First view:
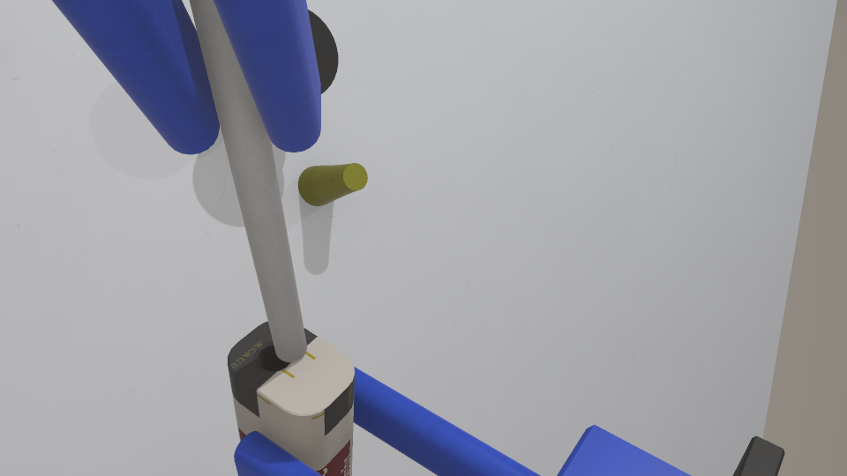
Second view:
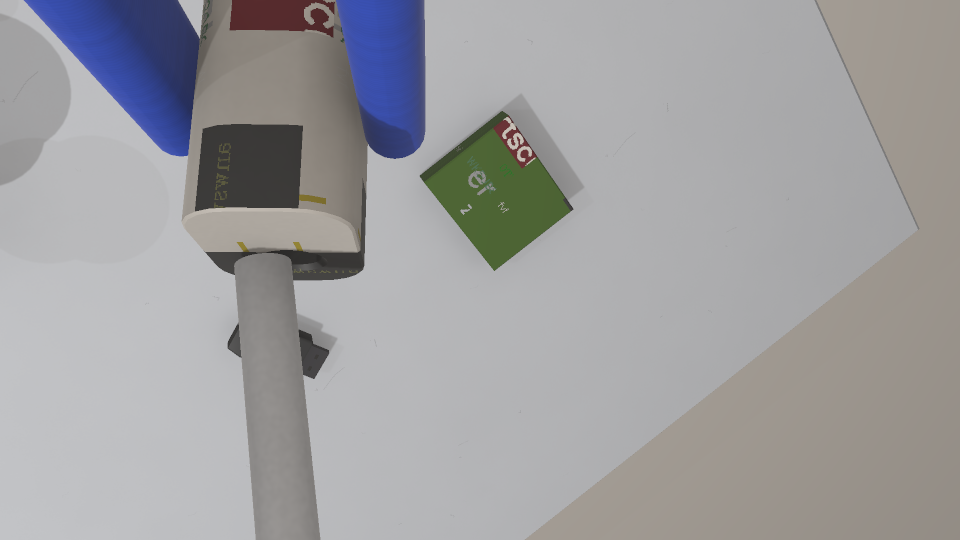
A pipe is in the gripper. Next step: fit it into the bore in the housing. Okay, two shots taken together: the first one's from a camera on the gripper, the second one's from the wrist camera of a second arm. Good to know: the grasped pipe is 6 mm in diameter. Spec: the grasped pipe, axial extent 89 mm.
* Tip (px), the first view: (291, 348)
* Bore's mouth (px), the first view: (274, 356)
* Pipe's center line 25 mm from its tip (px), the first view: (275, 271)
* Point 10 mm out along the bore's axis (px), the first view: (271, 321)
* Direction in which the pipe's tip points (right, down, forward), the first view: [-0.04, 0.64, 0.77]
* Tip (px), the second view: (263, 263)
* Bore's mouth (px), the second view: (292, 260)
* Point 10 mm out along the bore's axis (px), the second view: (287, 349)
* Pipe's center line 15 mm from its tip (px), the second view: (275, 398)
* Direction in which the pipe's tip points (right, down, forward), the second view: [-0.18, -0.93, 0.33]
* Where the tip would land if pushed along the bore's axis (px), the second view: (263, 256)
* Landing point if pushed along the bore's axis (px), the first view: (291, 351)
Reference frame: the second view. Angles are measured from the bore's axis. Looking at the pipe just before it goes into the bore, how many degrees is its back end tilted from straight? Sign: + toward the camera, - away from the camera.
+5.2°
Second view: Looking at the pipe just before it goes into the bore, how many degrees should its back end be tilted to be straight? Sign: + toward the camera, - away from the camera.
-5.2°
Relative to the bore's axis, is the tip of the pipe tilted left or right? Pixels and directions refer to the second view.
Left
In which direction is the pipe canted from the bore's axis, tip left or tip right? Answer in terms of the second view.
Left
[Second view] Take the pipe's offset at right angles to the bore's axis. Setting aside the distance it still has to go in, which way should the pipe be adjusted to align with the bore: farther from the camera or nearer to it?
Farther
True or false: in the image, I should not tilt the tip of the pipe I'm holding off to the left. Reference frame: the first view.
False
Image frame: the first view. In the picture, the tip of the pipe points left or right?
right
